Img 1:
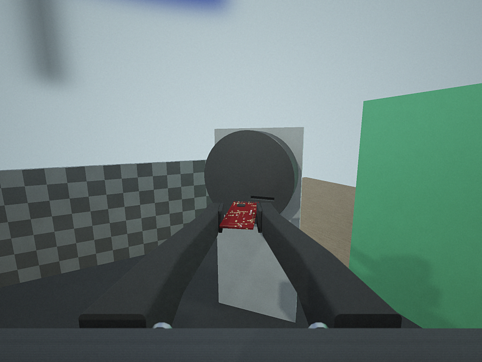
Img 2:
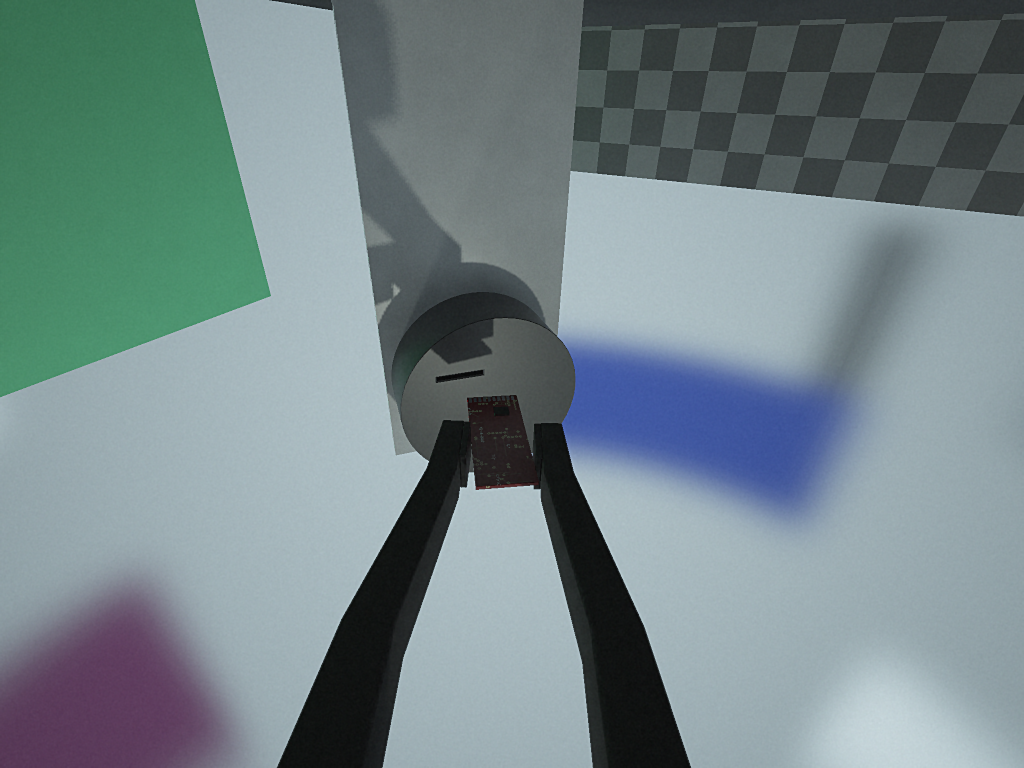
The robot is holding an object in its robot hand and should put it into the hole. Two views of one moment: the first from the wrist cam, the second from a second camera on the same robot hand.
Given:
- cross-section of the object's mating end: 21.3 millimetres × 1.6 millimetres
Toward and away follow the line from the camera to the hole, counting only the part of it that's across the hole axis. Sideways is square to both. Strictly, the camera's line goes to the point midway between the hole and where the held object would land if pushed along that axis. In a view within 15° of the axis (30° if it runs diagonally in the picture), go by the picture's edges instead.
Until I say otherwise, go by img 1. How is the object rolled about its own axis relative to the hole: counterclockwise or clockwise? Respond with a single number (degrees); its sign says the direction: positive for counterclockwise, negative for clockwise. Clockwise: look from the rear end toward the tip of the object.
0
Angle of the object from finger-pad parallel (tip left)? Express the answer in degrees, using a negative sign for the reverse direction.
-8
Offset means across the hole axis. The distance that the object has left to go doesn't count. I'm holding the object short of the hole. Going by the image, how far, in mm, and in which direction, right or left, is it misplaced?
8.8 mm, left
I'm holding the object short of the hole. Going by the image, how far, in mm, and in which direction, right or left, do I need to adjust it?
8.8 mm, right
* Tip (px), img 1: (246, 202)
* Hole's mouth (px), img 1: (262, 198)
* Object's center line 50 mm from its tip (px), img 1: (237, 225)
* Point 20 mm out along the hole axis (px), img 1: (256, 204)
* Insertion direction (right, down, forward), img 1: [0.34, -0.17, 0.92]
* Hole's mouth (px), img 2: (460, 376)
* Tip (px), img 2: (491, 397)
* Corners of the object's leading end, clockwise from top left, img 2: (466, 397), (516, 394), (516, 397), (467, 400)
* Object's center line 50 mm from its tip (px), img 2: (505, 477)
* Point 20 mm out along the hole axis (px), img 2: (472, 399)
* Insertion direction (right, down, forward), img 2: [-0.33, -0.50, 0.80]
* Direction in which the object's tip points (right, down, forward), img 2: [-0.13, -0.51, 0.85]
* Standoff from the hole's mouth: 20.1 mm
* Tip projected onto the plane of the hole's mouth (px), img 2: (479, 374)
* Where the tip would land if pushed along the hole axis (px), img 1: (253, 196)
